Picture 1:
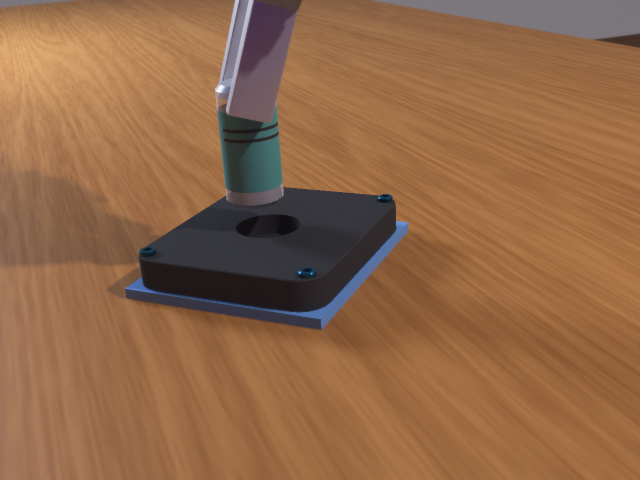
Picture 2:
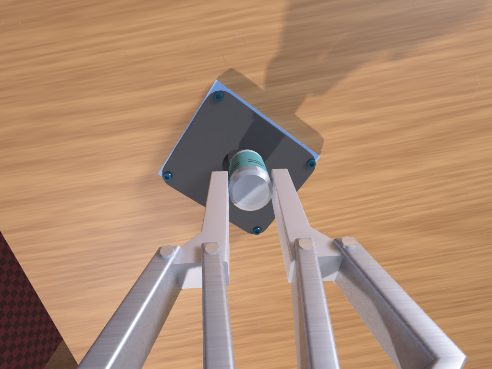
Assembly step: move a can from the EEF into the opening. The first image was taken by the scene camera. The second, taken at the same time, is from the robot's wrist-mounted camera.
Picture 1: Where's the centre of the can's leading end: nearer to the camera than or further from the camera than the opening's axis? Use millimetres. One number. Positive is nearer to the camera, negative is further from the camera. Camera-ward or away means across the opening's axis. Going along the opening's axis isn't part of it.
-3.6
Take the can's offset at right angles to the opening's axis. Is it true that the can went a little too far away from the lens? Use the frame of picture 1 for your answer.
Yes
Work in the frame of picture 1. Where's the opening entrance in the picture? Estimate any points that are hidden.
(268,225)
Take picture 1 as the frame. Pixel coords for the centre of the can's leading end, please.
(255,200)
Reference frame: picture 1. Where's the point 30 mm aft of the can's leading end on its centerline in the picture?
(248,124)
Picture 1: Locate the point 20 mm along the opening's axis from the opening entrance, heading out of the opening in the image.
(263,176)
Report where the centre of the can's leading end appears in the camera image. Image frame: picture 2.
(246,165)
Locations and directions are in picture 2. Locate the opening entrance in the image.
(240,166)
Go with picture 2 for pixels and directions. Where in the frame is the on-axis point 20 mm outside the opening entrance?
(241,176)
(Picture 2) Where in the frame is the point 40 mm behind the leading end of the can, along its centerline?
(250,187)
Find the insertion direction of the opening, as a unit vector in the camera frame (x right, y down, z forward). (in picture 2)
[-0.05, -0.35, 0.94]
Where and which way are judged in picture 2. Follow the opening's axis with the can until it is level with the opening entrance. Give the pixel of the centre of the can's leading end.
(246,161)
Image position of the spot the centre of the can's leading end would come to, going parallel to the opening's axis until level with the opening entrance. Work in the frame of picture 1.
(257,223)
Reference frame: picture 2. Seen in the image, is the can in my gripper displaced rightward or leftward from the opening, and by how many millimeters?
Rightward, 4.4 mm
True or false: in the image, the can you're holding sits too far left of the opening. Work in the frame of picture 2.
False
